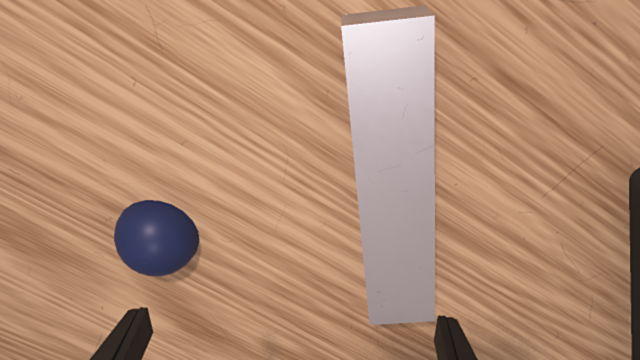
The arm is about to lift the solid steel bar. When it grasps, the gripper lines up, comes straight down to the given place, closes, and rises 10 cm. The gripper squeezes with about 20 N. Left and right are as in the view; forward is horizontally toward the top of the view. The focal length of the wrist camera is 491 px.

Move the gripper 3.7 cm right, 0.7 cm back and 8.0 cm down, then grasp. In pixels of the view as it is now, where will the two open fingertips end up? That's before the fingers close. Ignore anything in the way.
(315, 182) and (495, 185)

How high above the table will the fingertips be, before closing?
0.5 cm

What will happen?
It's held firmly, and lifts cleanly.

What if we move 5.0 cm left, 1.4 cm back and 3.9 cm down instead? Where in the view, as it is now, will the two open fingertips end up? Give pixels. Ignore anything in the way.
(50, 259) and (258, 264)

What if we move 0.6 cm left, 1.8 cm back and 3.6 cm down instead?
(178, 275) and (391, 281)
